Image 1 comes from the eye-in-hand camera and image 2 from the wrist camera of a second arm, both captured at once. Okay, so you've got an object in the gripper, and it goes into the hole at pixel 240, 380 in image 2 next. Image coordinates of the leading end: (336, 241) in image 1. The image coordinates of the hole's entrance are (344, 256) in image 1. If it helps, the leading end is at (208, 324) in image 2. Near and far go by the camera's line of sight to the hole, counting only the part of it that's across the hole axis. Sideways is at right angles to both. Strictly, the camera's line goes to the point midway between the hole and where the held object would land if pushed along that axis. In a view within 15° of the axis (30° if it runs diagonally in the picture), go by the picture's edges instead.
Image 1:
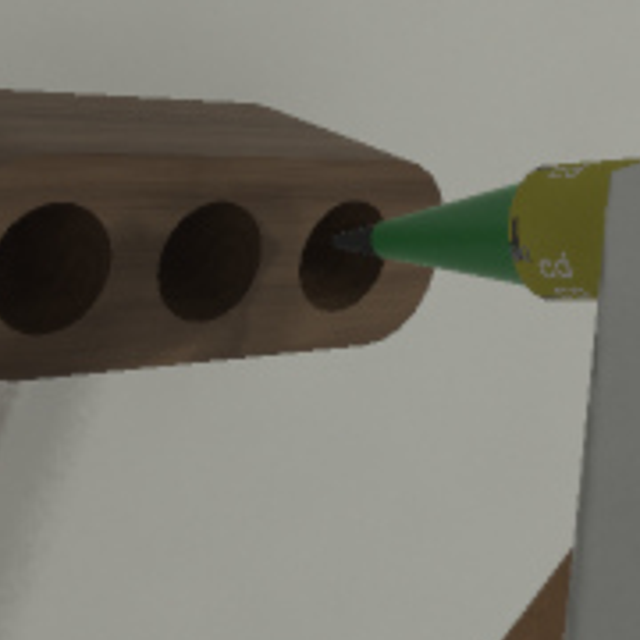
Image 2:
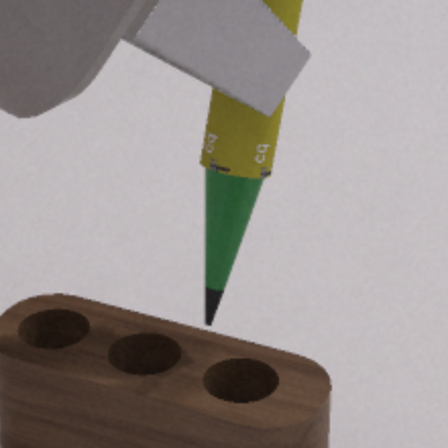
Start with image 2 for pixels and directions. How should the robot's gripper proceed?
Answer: Tilt the object's back end 9.9 degrees left and 16.6 degrees toward the camera, pivoting on its leading end. Shift the object 7.2 mm right and 9.3 mm toward the camera. Then guide it straight in.
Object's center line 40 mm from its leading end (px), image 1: (581, 231)
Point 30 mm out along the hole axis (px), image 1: (496, 328)
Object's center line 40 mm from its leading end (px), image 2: (238, 149)
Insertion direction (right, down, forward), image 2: [0.00, 0.85, 0.53]
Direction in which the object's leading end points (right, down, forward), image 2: [-0.17, 0.95, 0.26]
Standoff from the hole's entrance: 8.6 mm
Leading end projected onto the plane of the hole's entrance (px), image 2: (208, 356)
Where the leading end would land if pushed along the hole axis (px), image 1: (295, 222)
